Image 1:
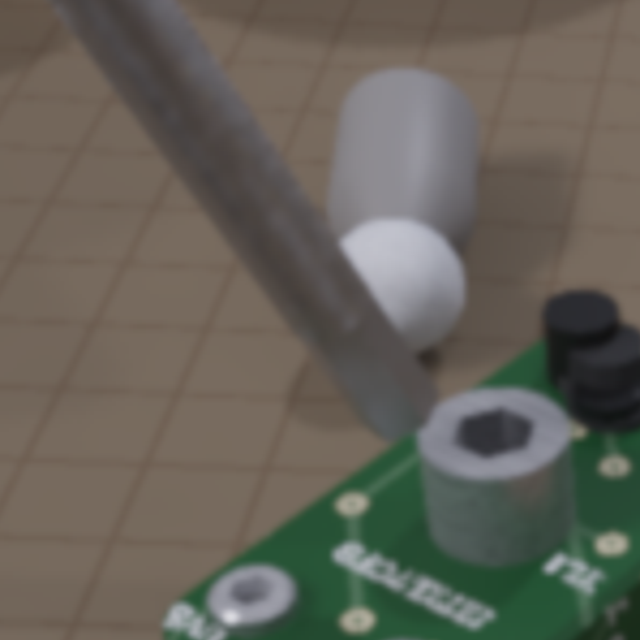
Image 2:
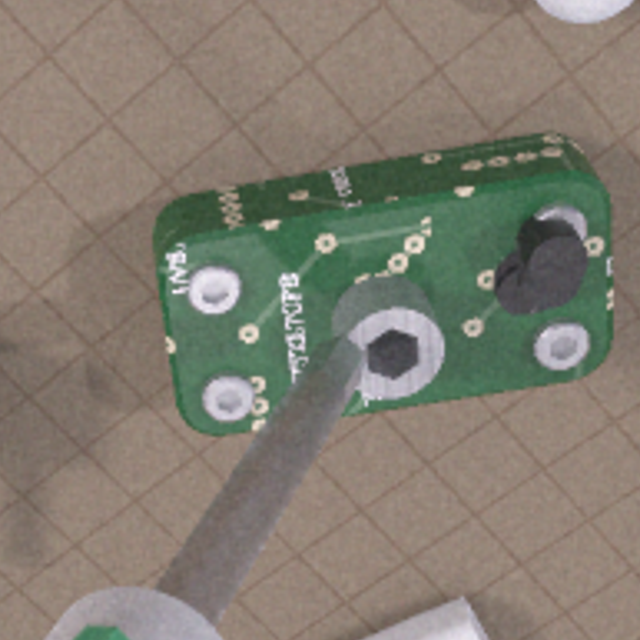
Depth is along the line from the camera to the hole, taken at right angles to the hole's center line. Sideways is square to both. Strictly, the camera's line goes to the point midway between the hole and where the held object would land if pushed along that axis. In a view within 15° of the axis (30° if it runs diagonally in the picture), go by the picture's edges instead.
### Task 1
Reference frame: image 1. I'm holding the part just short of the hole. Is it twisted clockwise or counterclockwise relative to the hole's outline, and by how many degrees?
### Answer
Clockwise, 11 degrees.

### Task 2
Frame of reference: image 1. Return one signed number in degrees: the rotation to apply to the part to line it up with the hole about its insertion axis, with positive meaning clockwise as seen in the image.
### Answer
-11

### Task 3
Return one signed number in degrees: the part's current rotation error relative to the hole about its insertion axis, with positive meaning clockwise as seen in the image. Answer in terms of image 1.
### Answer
11

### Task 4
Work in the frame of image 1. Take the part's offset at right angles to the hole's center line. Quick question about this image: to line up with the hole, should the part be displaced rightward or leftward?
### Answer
It should be displaced rightward.

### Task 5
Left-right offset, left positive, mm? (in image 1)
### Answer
5.5 mm

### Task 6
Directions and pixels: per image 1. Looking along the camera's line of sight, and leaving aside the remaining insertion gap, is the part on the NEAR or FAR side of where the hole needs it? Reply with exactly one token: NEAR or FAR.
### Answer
NEAR

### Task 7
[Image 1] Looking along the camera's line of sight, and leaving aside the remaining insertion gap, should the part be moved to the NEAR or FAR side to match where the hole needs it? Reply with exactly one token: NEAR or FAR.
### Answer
FAR

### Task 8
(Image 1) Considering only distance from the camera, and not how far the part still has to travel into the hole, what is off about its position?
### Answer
It is too close to the camera

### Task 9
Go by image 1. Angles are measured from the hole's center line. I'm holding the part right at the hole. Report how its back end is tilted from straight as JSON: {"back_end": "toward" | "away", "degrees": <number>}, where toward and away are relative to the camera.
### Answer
{"back_end": "toward", "degrees": 7}

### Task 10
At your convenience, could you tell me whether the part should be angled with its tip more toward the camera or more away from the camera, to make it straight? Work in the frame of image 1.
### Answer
Toward

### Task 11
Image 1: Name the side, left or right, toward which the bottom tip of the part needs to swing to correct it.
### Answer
left

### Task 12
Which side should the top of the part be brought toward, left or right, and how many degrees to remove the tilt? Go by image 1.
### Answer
Right, 20°

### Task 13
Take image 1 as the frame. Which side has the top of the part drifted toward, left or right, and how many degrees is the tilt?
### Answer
Left, 20°
